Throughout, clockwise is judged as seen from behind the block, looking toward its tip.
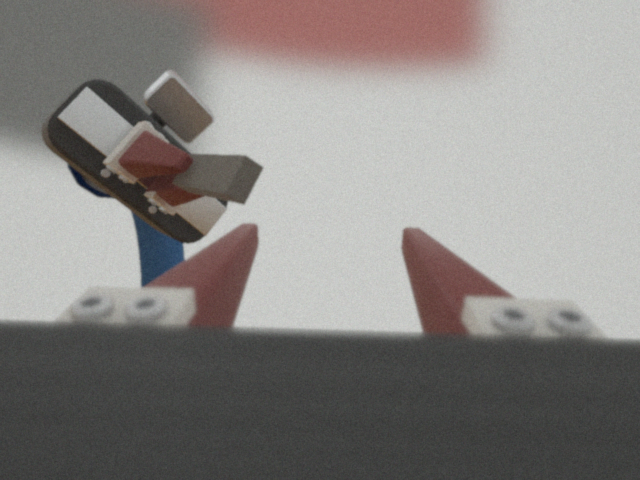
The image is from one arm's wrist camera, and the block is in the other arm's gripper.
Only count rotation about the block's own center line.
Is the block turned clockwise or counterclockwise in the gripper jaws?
Clockwise
